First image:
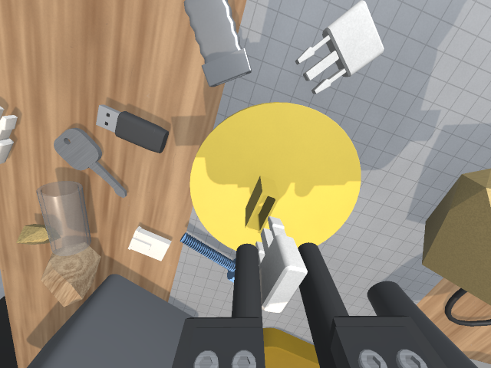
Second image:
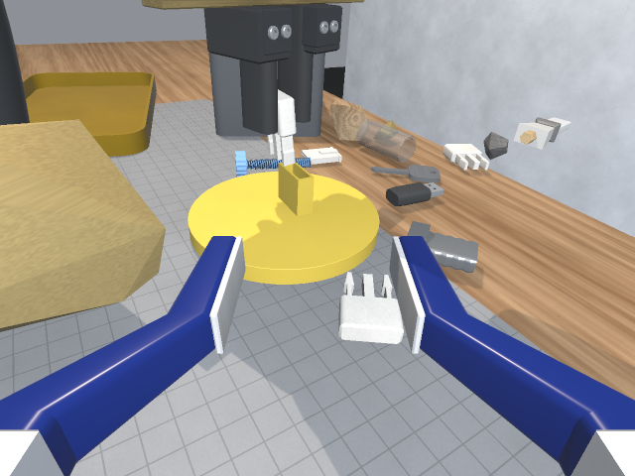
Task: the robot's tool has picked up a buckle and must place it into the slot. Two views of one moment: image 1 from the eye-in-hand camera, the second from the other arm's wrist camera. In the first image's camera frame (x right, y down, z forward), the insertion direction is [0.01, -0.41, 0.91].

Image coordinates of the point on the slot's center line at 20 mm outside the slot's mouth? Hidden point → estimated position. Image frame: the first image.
x=264, y=237
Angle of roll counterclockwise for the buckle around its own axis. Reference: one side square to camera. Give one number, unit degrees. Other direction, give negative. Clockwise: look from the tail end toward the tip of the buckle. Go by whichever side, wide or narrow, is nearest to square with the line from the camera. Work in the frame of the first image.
-35
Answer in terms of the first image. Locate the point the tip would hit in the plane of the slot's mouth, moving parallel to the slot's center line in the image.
x=266, y=226
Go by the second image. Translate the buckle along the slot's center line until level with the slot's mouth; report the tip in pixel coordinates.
x=281, y=166
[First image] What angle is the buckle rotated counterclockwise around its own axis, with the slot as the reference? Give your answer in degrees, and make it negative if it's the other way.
1
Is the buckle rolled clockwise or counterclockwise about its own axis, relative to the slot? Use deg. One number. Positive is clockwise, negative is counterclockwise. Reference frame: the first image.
-1
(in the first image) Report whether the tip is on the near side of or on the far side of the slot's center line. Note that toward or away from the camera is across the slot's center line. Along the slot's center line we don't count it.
Far side
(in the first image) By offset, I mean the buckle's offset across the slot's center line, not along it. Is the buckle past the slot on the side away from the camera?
Yes
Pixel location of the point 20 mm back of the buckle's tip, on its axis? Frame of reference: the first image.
x=275, y=260
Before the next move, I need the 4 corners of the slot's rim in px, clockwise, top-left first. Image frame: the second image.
x=281, y=163, x=292, y=161, x=310, y=176, x=299, y=178
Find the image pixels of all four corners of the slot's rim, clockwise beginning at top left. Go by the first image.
x=263, y=194, x=276, y=198, x=259, y=231, x=248, y=227
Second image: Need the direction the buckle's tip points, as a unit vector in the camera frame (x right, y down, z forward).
[0.04, 0.80, 0.60]
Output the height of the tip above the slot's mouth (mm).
5.3
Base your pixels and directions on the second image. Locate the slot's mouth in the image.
x=295, y=169
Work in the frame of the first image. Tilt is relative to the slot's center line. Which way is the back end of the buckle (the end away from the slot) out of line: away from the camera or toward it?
Away from the camera
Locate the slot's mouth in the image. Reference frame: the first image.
x=261, y=213
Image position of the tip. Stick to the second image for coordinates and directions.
x=281, y=158
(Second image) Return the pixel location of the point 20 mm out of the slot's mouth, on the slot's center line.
x=296, y=135
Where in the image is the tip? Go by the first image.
x=267, y=231
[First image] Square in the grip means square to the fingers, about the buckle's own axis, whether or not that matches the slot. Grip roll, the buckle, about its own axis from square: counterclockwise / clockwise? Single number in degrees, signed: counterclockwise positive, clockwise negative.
-22
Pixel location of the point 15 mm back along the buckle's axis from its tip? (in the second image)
x=279, y=132
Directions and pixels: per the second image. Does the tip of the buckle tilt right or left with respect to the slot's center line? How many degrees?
5 degrees right
